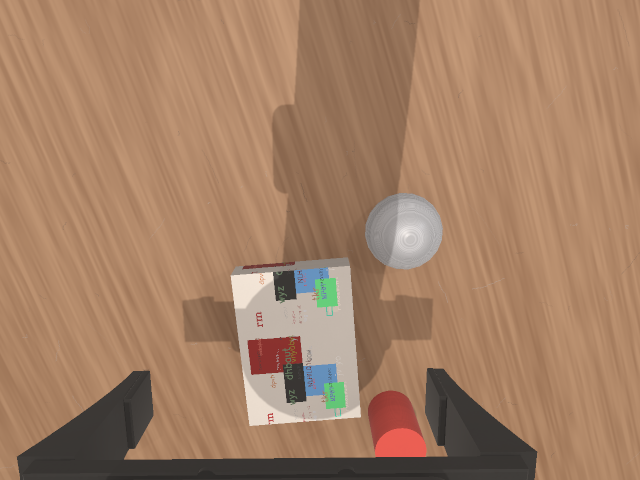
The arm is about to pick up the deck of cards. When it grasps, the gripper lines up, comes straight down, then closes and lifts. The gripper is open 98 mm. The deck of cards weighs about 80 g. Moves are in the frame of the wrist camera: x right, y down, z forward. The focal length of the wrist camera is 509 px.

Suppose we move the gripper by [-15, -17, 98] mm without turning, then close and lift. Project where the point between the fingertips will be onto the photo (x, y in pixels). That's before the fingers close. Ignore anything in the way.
[272, 308]

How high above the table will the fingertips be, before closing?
10 mm

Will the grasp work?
Yes

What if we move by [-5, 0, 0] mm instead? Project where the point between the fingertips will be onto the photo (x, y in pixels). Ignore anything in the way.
[276, 392]

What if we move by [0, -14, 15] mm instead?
[291, 342]

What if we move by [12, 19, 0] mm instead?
[321, 444]

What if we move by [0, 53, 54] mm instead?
[296, 471]

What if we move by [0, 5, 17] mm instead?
[292, 392]

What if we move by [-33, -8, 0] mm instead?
[197, 370]

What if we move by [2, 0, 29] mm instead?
[298, 370]

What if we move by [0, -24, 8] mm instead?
[290, 321]
